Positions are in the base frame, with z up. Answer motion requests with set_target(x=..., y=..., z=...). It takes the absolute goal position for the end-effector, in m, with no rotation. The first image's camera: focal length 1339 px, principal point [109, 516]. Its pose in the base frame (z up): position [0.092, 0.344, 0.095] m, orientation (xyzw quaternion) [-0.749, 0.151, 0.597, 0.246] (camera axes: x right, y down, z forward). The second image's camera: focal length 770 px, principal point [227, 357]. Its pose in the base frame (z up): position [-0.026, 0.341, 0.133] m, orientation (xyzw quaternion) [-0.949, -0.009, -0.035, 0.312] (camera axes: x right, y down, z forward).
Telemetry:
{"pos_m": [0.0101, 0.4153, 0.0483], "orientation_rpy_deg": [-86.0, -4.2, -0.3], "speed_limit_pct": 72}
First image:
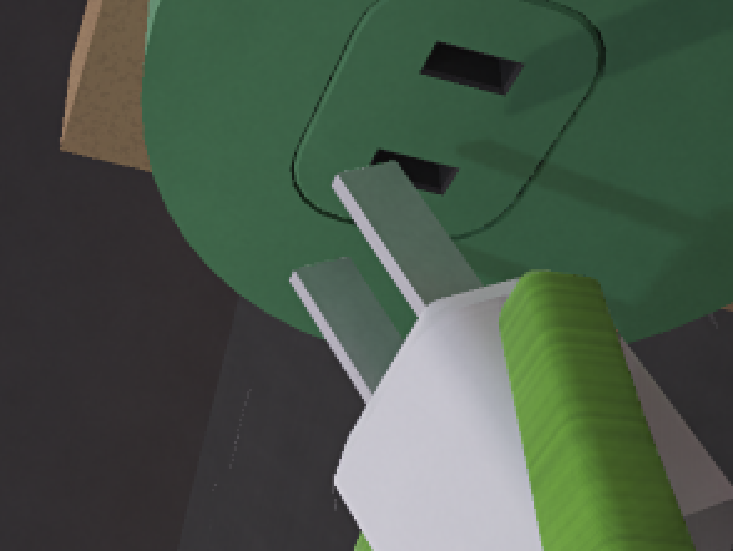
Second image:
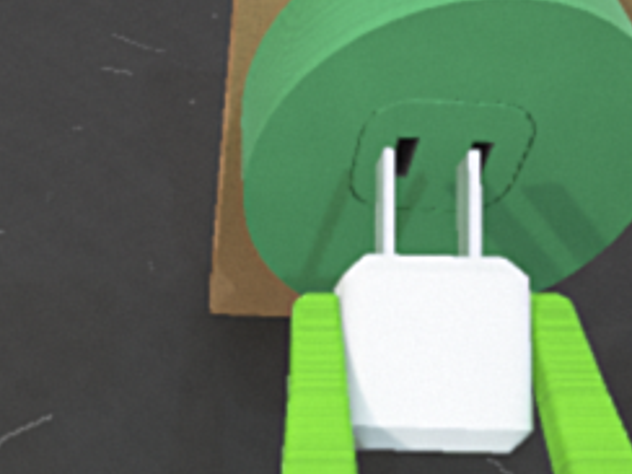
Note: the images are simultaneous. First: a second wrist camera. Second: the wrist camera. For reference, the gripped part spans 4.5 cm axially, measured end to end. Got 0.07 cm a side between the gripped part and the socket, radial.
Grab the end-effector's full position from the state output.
[0.0101, 0.4153, 0.0483]
